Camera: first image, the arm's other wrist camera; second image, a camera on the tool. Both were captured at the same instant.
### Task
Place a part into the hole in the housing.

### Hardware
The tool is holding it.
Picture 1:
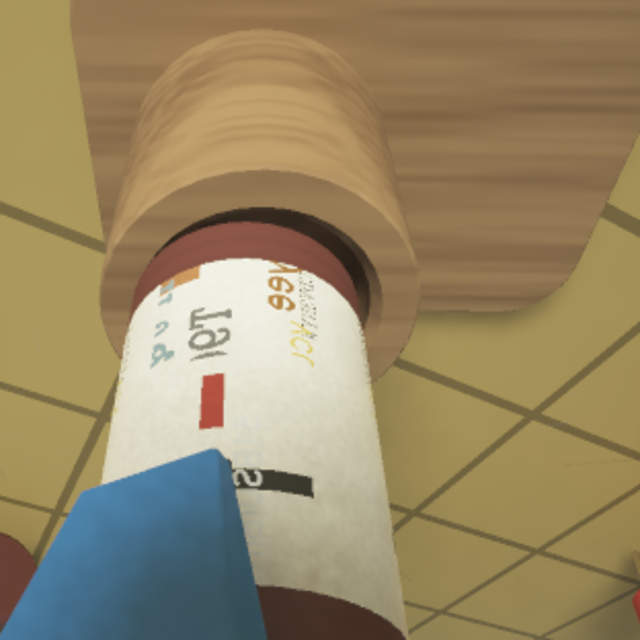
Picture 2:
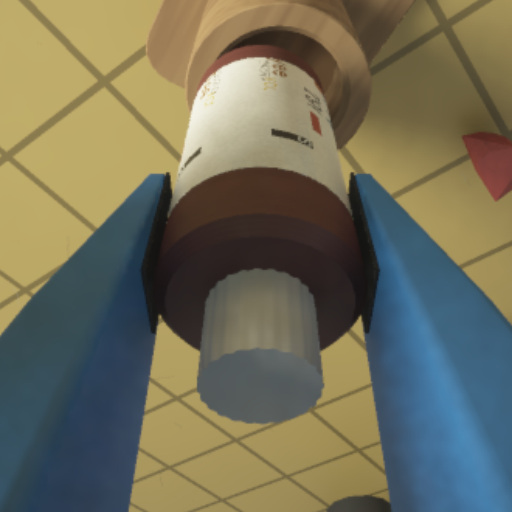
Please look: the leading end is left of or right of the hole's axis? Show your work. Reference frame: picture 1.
Leading end at (244, 313), hole at (258, 318)
Gap along the axis ≈ 3.6 mm
Pushed straight in, it lands at (244, 296)
Its miss has a component of 13.6 px left
Scale that way ≈ 7.18 px/mm
Offset = 13.6 / 7.18 = 1.9 mm
Answer: left
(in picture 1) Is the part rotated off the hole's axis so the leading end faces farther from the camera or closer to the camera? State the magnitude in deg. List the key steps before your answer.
If it were straight, the part would be seen about 39° from end-on
It's seen about 39° from end-on
Its tail end leans 39 - 39 = 0°
Answer: 0°
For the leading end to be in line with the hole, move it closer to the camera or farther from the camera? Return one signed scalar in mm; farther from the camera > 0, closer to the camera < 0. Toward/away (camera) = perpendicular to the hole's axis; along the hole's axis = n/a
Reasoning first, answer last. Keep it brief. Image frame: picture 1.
Picture 1: leading end at (244, 313), hole at (258, 318)
Picture 2: leading end at (260, 102), hole at (278, 95)
Let g be the gap along the axis, d the offset away from picture 1's camera, and s the offset to the right in picture 1
s ≈ -1.9 mm
In picture 1 it looks -0.7 mm out along the axis: 0.64 g + 0.77 d + 0.01 s = -0.7
In picture 2 it looks -4.3 mm across the axis (right is positive): 0.85 d + 0.52 s = -4.3
Solving: g = 3.6 mm, d = -3.9 mm
Answer: 3.9
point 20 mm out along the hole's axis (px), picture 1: (259, 424)
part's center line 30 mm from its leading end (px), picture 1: (242, 494)
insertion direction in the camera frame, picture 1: [0.02, -0.79, 0.62]
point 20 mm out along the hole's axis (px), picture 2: (281, 138)
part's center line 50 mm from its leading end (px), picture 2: (260, 250)
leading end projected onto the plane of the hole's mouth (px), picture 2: (260, 95)
